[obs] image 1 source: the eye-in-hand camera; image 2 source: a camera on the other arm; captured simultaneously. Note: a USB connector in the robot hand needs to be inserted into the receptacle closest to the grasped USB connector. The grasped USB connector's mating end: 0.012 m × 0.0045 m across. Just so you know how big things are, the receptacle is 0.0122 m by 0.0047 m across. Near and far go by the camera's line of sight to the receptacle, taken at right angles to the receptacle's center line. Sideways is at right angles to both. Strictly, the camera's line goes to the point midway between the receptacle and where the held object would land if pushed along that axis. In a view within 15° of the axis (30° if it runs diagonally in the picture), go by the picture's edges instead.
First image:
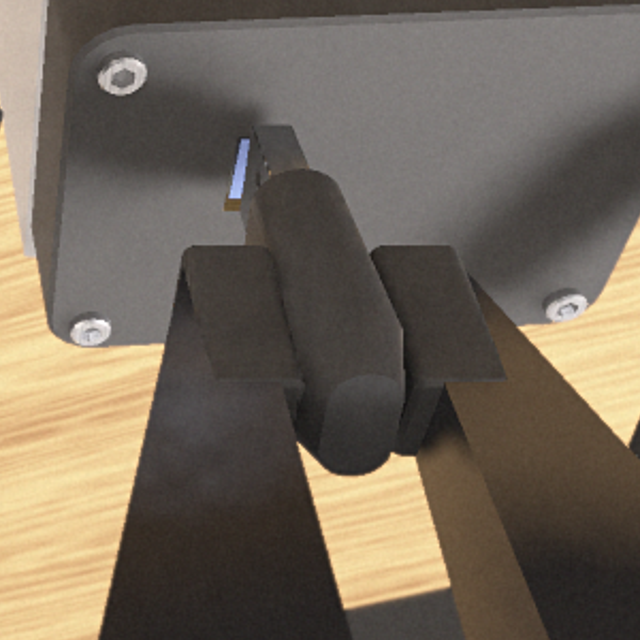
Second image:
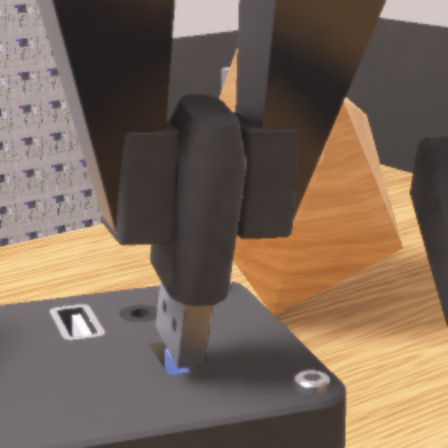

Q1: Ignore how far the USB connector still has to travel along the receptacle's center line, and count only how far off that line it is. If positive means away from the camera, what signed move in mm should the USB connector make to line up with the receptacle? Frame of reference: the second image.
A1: +4 mm
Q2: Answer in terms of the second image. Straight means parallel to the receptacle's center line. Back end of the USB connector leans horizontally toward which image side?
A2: Right
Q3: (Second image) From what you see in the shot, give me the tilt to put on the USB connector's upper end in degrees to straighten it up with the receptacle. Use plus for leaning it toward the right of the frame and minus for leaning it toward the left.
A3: -7°
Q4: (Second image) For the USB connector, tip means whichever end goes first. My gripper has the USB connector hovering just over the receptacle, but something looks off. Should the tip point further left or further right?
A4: Further right.
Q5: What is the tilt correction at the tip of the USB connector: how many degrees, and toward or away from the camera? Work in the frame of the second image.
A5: 9° toward the camera
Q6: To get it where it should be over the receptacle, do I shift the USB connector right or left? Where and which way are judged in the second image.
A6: left
